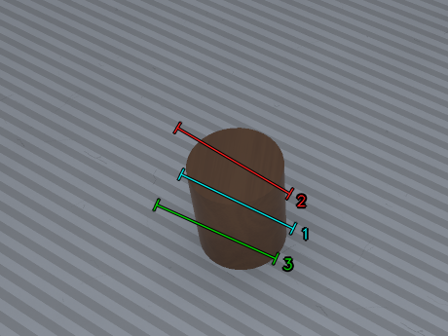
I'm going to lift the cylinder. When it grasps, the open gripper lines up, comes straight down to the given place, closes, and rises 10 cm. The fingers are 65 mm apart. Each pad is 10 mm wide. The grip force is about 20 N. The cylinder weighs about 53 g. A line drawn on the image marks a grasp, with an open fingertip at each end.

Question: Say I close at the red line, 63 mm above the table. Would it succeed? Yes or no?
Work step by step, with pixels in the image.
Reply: Open fingertips: [177, 127] and [289, 193]
Way in: clear.
Between the pads: nothing. They close 7 mm short of it.
Answer: No
